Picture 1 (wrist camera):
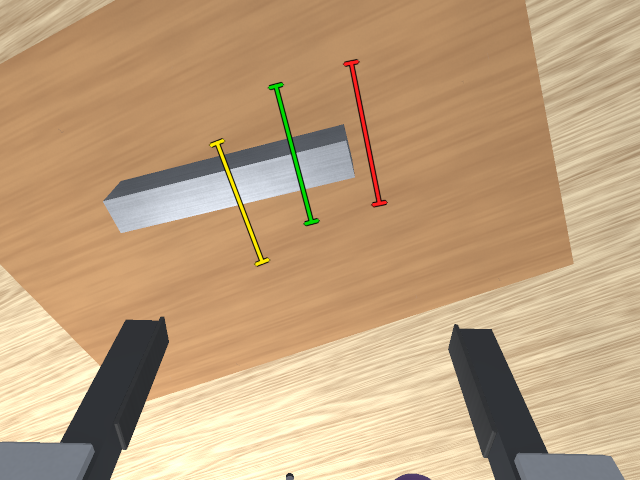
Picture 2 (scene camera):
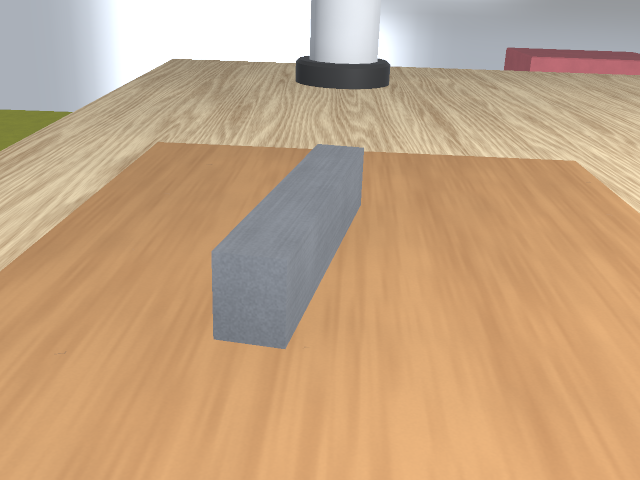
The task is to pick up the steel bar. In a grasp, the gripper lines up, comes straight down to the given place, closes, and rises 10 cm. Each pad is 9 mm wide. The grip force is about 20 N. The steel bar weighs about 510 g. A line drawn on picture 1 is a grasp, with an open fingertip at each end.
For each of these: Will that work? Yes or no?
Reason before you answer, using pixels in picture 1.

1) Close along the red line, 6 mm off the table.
Open fingertips: (351, 62) and (379, 203)
Way in: clear.
Between the pads: nothing. They close 5 mm to the side of it.
Answer: No
